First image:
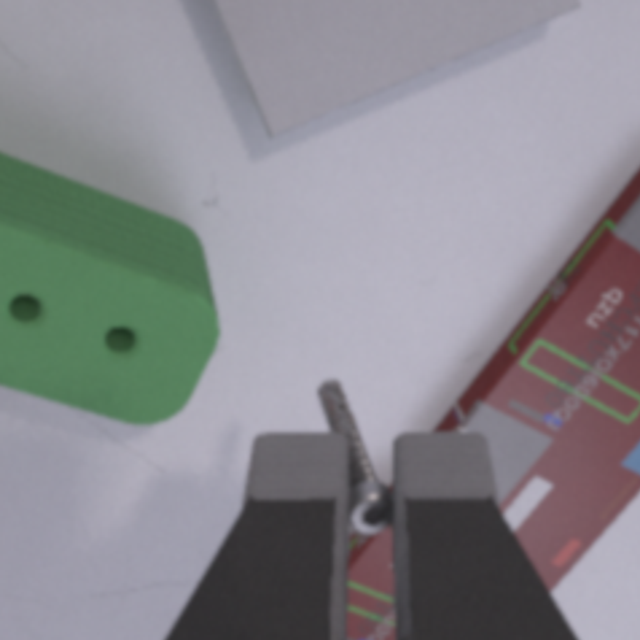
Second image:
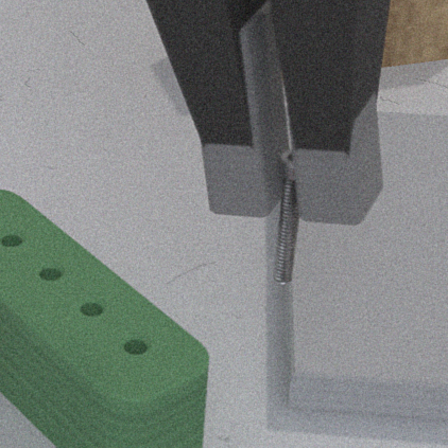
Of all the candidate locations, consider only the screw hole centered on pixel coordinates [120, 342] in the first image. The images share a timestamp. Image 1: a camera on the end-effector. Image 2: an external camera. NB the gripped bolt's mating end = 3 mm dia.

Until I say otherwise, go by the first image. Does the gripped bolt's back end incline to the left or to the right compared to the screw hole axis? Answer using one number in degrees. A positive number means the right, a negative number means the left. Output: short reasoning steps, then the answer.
Tip at (330, 389)
20 mm back along its center line: (369, 503)
If it were straight, that would be at (369, 503)
The difference has a component of 0.0 px to the right
At about 10.52 px/mm, that's 0.0 / 10.52 = 0.0 mm
Its back end leans asin(0.0 / 20) = 0° that way
=> 0
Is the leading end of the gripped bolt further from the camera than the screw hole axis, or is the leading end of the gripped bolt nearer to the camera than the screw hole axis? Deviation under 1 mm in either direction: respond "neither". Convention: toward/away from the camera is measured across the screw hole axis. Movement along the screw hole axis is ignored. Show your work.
The first image: tip at (330, 389), screw hole at (120, 342)
The second image: tip at (282, 279), screw hole at (135, 344)
Let g be the gap along the axis, d the offset away from the first image's camera, and s the offset to the right in the first image
s ≈ 22.5 mm
In the first image it looks 6.3 mm out along the axis: 0.5 g + 0.86 d - 0.14 s = 6.3
In the second image it looks 10.8 mm out along the axis: 0.76 g - 0.62 d - 0.18 s = 10.8
Solving: g = 19.3 mm, d = -0.3 mm
=> neither
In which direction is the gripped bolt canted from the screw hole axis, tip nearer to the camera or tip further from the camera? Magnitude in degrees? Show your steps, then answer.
If it were straight, the gripped bolt would be seen about 34° from end-on
It's seen about 34° from end-on
Its back end leans 34 - 34 = 0°
=> 0°
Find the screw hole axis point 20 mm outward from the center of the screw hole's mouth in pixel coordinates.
(125, 436)
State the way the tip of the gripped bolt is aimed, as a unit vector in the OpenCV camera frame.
[-0.21, -0.51, 0.83]
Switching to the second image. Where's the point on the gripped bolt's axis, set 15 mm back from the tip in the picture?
(291, 197)
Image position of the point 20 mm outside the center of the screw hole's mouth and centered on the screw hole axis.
(139, 245)
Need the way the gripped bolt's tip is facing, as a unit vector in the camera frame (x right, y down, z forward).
[0.01, 0.84, 0.54]
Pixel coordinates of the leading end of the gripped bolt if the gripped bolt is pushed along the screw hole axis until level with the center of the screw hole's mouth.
(272, 376)
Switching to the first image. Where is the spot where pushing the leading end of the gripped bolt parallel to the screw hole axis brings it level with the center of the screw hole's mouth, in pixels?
(301, 306)
